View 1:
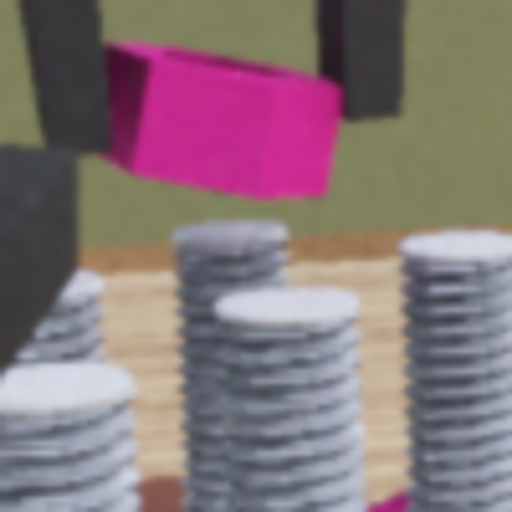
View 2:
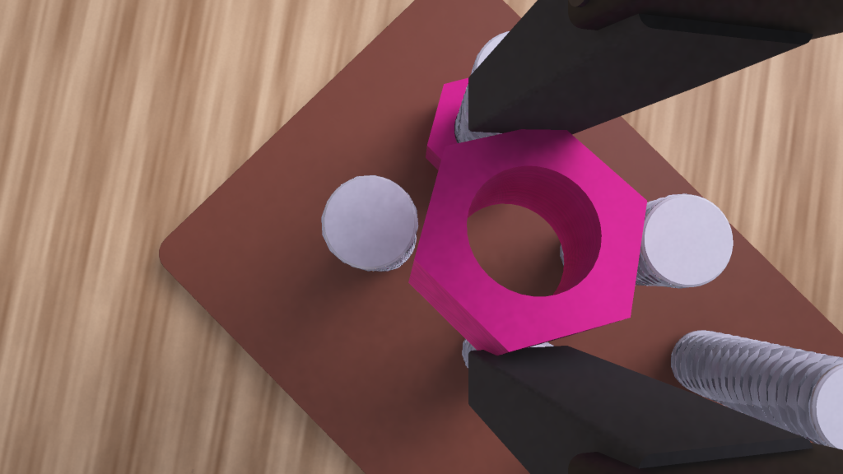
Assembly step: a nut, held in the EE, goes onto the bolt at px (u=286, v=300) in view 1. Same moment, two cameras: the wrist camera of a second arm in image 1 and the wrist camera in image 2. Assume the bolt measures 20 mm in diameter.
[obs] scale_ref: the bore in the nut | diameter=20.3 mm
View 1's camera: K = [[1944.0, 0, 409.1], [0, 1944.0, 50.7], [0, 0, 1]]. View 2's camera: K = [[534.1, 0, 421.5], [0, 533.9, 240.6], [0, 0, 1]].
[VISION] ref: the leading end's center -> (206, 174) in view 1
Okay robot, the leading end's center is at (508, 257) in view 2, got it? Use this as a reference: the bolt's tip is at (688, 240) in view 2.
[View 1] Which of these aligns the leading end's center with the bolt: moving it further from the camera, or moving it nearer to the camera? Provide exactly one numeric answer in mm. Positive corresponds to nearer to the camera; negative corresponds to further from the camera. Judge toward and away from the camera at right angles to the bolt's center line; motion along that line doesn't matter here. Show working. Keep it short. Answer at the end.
View 1: leading end at (206, 174), bolt at (286, 300)
View 2: leading end at (508, 257), bolt at (688, 240)
Let g be the gap along the axis, d the offset away from view 1's camera, and s the offset to the right in view 1
s ≈ -10.5 mm
In view 1 it looks 19.7 mm out along the axis: 0.98 g + 0.19 d = 19.7
In view 2 it looks -28.9 mm out along the axis: 0.47 g - 0.85 d + 0.25 s = -28.9
Solving: g = 12.7 mm, d = 38.0 mm
So: 38.0

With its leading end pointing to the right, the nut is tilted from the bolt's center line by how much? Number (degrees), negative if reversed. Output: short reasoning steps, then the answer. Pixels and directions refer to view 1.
Leading end at (206, 174)
10 mm back along its center line: (218, 109)
If it were straight, that would be at (203, 108)
The difference has a component of 14.9 px to the right
At about 6.62 px/mm, that's 14.9 / 6.62 = 2.3 mm
Its back end leans asin(2.3 / 10) = 13° that way, so its leading end points to the left
So: -13

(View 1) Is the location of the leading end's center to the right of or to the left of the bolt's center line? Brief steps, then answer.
Leading end at (206, 174), bolt at (286, 300)
Gap along the axis ≈ 12.8 mm
Pushed straight on, it lands at (209, 257)
Its miss has a component of 73.9 px to the left
Scale that way ≈ 7.02 px/mm
Offset = 73.9 / 7.02 = 10.5 mm
So: left

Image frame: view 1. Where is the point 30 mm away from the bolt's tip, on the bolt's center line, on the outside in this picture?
(276, 77)

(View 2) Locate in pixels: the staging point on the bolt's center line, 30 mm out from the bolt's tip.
(793, 228)

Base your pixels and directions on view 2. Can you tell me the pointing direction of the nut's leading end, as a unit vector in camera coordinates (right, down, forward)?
[-0.07, 0.28, 0.96]

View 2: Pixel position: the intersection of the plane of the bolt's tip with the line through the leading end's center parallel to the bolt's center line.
(496, 258)
